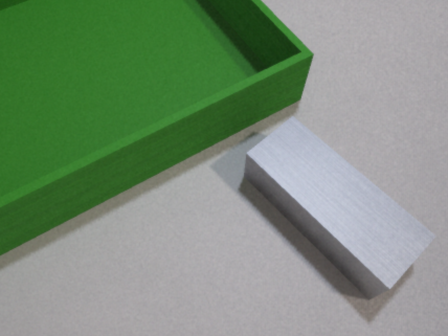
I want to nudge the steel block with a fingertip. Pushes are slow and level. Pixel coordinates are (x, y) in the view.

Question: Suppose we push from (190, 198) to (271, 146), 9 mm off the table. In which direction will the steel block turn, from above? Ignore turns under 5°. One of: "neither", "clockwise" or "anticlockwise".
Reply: clockwise
